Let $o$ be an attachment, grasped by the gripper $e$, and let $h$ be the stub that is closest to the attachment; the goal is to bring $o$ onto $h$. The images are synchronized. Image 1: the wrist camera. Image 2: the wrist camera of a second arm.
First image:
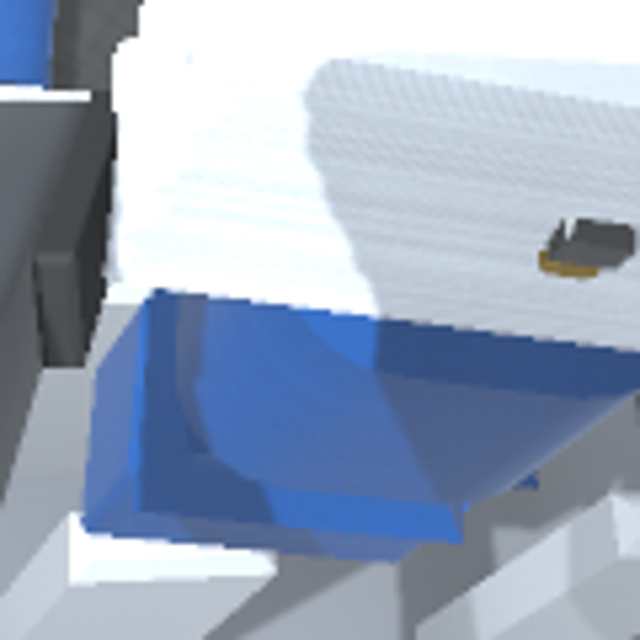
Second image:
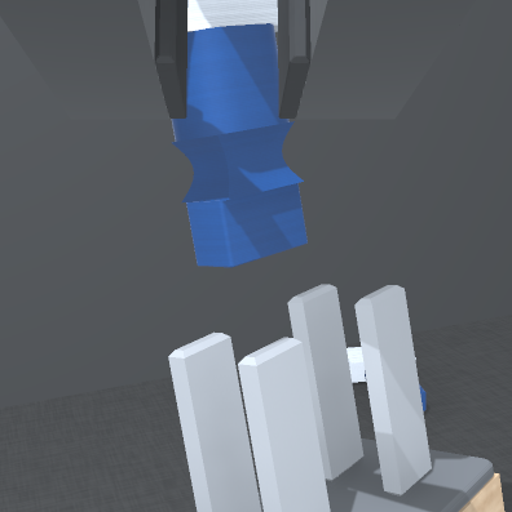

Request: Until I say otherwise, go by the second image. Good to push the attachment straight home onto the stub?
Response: Not yet. Roll the attachment 8° counterclockwise, as seen from its tail end. Then push it straight on.
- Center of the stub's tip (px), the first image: [177, 539]
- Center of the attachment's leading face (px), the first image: [249, 463]
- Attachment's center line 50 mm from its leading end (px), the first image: [449, 258]
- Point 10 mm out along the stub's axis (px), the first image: [204, 511]
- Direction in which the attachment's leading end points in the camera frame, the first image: [-0.37, 0.49, 0.79]
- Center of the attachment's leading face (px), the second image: [253, 254]
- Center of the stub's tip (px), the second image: [269, 347]
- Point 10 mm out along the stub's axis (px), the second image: [263, 310]
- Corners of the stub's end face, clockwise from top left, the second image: [245, 356], [283, 337], [293, 337], [254, 357]
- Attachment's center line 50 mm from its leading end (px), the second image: [221, 65]
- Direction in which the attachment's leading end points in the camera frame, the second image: [0.17, 0.98, 0.10]
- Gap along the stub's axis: 25.4 mm
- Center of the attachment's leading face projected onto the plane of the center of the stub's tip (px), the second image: [269, 347]
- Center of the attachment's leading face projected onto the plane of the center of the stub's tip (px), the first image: [176, 539]
